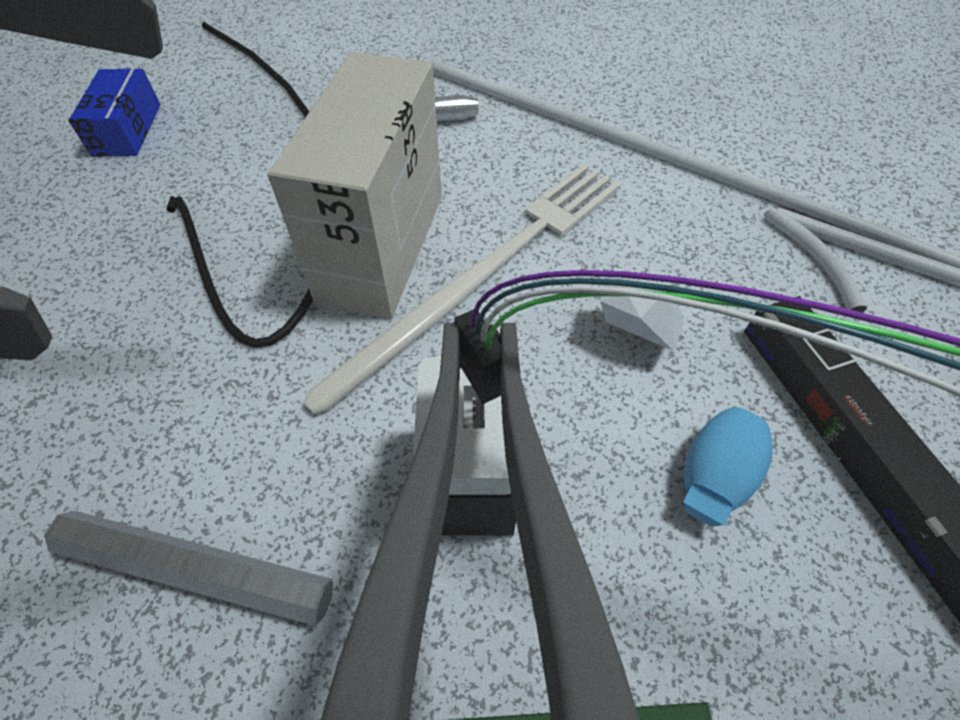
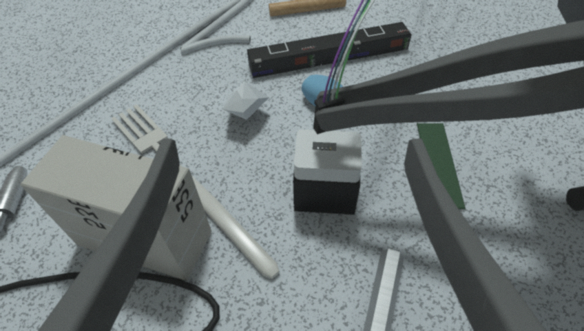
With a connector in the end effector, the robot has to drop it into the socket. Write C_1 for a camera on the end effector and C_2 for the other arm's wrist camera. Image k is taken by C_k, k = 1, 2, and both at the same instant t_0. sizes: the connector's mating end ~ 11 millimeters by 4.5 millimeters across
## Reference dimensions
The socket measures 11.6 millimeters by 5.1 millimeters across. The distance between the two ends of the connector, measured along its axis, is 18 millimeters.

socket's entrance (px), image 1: (473, 406)
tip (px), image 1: (480, 381)
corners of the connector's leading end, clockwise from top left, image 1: (459, 366), (477, 357), (501, 396), (482, 405)
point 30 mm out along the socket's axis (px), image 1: (472, 330)
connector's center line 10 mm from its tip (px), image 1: (480, 358)
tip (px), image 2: (325, 128)
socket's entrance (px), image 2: (324, 146)
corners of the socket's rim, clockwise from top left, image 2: (312, 141), (336, 142), (336, 150), (312, 149)
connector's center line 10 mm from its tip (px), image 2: (327, 113)
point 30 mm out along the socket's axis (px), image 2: (327, 101)
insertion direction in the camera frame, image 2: [0.02, 0.60, 0.80]
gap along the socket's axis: 11 mm
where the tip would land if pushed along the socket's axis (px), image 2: (324, 144)
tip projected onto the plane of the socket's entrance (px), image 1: (480, 406)
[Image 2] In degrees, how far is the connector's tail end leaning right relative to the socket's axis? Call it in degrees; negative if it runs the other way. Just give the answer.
+4
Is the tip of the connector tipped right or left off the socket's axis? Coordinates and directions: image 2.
left
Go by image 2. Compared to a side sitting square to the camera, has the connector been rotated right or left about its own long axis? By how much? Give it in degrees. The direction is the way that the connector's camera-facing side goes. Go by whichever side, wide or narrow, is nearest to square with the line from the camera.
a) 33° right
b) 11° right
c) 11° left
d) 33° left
a
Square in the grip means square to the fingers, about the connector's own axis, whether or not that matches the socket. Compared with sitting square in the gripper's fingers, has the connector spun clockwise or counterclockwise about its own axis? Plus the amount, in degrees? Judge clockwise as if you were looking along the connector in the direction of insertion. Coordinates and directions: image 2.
28° counterclockwise
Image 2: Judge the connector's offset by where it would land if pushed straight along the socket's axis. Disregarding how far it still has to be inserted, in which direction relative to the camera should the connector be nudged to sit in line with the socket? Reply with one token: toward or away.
toward
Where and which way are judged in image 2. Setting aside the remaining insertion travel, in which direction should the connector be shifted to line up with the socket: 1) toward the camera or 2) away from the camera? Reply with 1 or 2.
1
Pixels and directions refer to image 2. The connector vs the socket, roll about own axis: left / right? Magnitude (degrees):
28° right
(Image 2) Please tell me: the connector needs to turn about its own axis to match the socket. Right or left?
left
